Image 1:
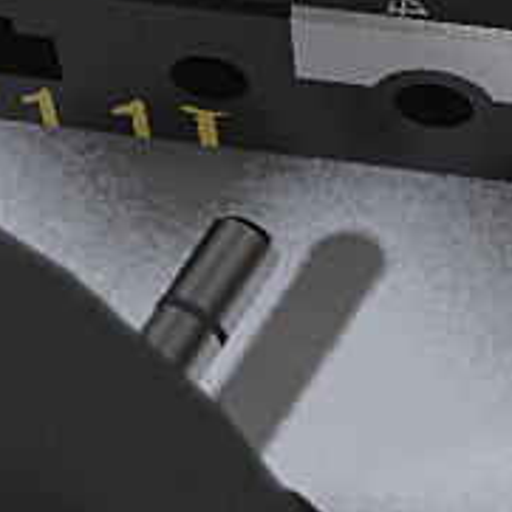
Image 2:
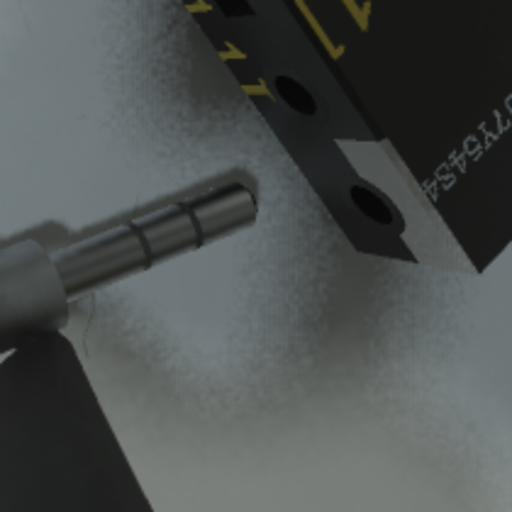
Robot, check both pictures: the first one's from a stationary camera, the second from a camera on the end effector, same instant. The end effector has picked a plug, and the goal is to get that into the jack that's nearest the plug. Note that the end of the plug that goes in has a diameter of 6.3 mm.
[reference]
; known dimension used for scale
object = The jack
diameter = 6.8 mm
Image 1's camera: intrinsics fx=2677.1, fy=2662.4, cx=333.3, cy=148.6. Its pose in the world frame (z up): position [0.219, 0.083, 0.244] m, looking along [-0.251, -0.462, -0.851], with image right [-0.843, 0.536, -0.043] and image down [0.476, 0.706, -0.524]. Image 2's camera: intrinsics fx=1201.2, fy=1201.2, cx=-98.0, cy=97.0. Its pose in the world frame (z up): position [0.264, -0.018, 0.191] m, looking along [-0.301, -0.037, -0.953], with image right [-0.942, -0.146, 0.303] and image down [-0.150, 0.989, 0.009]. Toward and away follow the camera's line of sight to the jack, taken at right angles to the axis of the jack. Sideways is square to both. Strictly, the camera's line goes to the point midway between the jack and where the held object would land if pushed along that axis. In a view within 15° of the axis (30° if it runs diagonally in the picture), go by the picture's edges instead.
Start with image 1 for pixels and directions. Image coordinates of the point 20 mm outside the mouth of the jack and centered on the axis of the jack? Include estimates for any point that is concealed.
(162, 282)

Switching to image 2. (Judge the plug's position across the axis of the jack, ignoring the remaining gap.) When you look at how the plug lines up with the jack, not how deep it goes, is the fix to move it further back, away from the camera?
No

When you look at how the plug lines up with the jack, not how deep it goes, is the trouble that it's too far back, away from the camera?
Yes

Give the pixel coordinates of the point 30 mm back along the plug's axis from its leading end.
(45, 283)

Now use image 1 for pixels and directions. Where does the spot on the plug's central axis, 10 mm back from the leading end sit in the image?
(187, 329)

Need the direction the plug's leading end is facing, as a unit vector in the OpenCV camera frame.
[0.51, -0.75, 0.42]

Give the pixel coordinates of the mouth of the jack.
(210, 78)

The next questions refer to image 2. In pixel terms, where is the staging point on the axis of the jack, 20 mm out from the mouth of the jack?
(191, 193)

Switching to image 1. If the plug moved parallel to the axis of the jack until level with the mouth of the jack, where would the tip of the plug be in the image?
(283, 88)

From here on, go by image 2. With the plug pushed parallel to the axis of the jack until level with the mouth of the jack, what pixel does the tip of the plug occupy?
(319, 131)

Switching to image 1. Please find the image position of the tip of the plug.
(252, 233)

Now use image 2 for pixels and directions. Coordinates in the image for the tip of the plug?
(247, 201)

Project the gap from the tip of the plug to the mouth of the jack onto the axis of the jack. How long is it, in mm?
14.3 mm

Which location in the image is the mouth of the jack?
(295, 95)

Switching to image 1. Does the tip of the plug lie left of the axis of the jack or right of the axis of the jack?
Right

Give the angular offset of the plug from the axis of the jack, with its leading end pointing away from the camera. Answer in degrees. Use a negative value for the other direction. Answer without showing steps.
-5

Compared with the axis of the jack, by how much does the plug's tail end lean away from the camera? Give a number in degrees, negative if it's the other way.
5

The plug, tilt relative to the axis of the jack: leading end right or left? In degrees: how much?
Right, 20 degrees
